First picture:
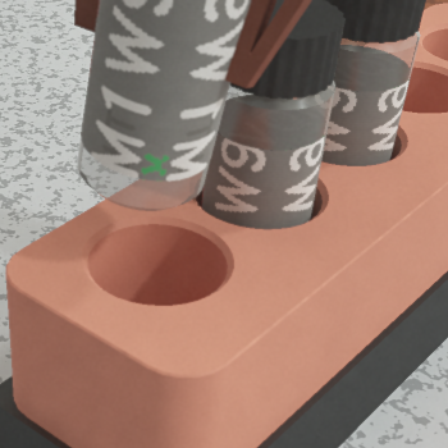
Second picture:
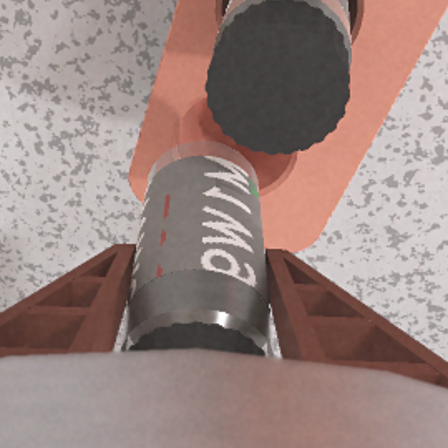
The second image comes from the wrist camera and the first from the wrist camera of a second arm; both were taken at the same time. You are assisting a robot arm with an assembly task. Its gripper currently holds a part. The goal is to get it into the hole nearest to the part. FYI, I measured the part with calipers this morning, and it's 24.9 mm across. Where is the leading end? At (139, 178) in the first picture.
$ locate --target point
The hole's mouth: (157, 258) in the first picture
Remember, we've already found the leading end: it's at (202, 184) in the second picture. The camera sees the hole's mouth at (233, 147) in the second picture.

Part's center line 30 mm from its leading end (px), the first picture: (168, 32)
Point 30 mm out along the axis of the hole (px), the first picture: (166, 124)
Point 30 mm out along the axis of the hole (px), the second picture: (216, 219)
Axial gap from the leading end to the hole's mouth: 1.74 cm
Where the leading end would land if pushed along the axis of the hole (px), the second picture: (213, 146)
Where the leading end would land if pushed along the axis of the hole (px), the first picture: (135, 252)
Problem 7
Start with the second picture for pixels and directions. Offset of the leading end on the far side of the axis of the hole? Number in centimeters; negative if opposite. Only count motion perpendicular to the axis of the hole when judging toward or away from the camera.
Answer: 0.10
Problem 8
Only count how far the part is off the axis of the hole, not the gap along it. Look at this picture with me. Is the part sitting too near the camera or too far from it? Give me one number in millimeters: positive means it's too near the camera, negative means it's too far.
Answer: -1.0 mm
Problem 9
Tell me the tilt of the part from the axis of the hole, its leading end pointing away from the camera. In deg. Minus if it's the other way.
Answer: 1
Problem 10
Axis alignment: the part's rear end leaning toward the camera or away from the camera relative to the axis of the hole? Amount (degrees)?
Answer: Toward, 1°
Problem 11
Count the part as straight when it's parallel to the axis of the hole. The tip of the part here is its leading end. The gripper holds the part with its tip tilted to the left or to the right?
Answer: The tip is tilted to the left.
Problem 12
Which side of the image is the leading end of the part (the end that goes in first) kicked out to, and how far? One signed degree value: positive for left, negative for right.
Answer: 8°
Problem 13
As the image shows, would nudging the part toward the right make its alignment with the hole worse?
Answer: No
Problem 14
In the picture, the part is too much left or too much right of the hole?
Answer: Too much left
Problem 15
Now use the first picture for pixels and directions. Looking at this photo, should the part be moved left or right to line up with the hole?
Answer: It should be moved right.
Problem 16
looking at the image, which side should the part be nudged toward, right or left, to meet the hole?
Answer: right
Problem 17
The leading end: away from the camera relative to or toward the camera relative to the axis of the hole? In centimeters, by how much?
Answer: Away, 0.18 cm
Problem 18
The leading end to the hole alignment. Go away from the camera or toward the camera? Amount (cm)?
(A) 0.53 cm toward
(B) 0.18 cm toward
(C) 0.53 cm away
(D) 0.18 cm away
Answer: B
